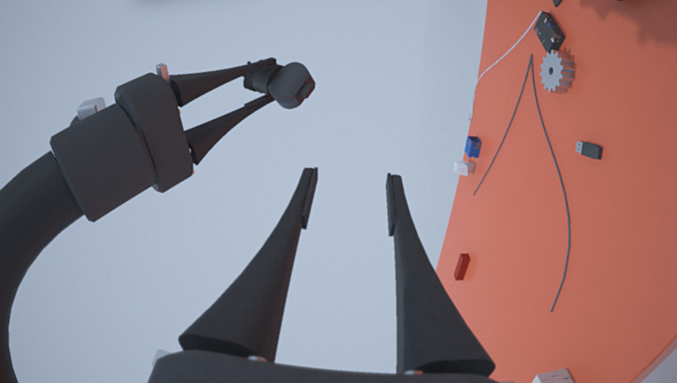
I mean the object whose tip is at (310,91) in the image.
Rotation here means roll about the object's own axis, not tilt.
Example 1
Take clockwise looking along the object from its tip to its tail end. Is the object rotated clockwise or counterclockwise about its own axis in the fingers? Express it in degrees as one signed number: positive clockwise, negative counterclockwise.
-32
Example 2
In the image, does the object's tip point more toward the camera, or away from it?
Toward
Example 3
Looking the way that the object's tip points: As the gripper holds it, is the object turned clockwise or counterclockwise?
Clockwise
